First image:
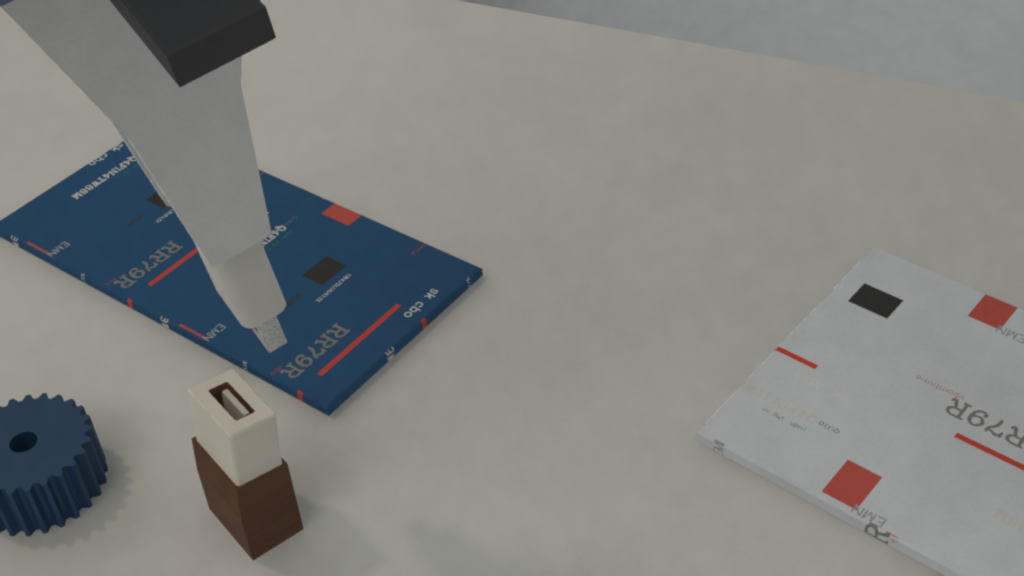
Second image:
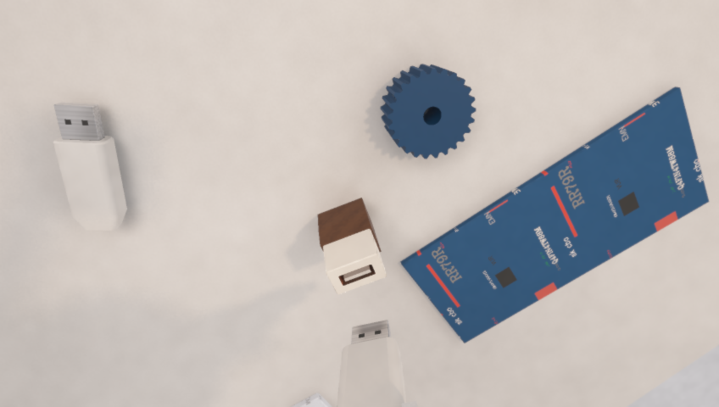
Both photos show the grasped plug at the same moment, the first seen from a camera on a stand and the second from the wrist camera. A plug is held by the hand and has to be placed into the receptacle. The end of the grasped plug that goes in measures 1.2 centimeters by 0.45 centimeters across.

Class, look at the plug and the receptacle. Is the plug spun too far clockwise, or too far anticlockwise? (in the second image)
clockwise
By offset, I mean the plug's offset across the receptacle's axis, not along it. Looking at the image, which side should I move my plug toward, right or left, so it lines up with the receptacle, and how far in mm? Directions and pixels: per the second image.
Left, 0.7 mm
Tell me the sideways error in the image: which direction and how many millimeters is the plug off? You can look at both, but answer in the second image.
Right, 0.7 mm
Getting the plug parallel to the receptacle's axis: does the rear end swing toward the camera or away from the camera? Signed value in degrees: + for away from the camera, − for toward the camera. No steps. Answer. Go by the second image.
13.2
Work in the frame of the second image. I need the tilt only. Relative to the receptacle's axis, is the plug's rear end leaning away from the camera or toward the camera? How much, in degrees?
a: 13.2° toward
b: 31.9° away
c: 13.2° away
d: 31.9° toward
a
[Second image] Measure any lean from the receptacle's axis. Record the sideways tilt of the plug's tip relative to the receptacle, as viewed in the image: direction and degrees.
Right, 7.6°
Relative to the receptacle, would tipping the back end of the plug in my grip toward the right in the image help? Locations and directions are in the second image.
Yes
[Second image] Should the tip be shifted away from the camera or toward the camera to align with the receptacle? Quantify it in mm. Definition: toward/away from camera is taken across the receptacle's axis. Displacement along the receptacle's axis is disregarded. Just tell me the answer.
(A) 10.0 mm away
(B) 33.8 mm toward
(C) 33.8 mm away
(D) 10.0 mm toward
D
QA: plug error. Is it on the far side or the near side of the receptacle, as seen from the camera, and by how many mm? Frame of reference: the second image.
Far side, 10.0 mm
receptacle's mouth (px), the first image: (231, 400)
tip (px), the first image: (266, 330)
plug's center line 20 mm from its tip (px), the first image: (240, 272)
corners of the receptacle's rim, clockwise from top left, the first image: (207, 390), (227, 381), (255, 411), (235, 421)
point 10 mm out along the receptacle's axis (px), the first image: (226, 366)
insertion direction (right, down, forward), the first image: [-0.02, 0.79, 0.61]
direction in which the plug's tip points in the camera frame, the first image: [0.11, 0.62, 0.77]
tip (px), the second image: (371, 328)
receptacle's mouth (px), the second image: (357, 275)
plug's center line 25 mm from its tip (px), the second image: (372, 387)
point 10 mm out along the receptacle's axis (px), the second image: (361, 295)
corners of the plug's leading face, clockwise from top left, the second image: (351, 326), (387, 319), (390, 330), (355, 337)
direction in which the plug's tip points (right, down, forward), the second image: [0.02, -0.32, 0.95]
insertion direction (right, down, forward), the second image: [-0.15, -0.50, 0.85]
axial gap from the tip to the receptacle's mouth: 15.6 mm
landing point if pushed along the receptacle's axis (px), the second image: (363, 295)
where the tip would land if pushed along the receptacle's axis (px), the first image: (272, 384)
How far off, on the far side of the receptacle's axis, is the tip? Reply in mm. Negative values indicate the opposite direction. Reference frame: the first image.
3.4
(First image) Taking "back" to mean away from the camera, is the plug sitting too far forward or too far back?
too far back
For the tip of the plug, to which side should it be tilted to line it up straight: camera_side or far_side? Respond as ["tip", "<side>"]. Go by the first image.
["tip", "camera_side"]
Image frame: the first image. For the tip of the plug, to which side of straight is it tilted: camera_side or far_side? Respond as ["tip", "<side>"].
["tip", "far_side"]
